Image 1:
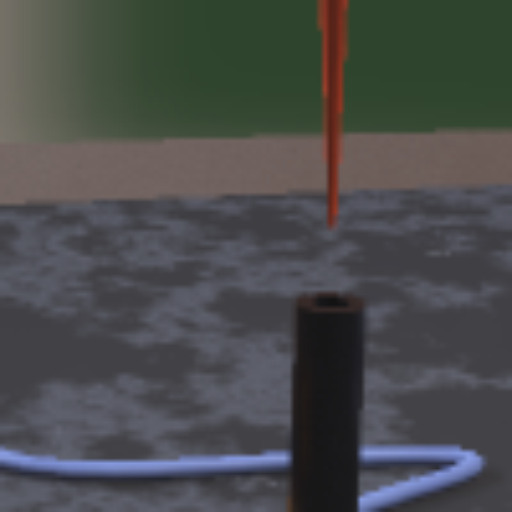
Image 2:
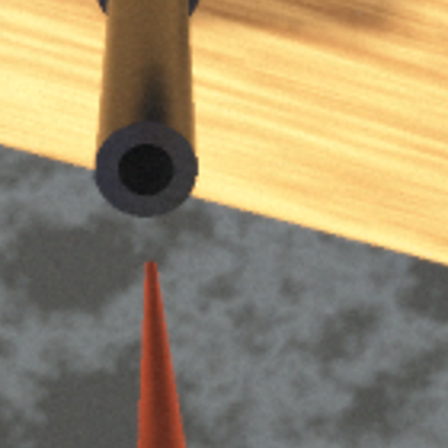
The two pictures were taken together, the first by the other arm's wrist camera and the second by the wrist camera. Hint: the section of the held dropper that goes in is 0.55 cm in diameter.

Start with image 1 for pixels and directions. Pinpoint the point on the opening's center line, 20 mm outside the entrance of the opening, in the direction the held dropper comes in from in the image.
(336, 174)

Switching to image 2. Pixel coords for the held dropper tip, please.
(150, 266)

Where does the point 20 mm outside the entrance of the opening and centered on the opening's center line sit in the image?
(144, 271)

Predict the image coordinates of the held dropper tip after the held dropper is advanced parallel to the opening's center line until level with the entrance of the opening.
(151, 213)

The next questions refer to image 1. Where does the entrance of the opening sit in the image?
(331, 302)

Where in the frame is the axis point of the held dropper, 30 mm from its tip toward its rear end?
(333, 36)

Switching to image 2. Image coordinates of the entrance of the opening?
(146, 169)

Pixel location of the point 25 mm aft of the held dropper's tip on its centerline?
(158, 401)

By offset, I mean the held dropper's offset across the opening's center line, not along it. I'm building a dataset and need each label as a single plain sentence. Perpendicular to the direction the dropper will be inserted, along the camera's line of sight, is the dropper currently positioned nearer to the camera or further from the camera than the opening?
It is positioned further from the camera.

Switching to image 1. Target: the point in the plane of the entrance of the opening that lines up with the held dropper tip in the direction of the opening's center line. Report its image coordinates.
(329, 293)

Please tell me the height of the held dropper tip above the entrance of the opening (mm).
10 mm

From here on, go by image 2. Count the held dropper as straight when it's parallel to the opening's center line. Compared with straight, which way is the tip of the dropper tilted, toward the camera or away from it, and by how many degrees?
Away from the camera, 5°

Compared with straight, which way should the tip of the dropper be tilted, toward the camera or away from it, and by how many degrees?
Toward the camera, 5°

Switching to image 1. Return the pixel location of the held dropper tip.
(332, 227)

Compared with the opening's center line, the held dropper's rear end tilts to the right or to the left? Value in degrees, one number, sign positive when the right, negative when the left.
-2
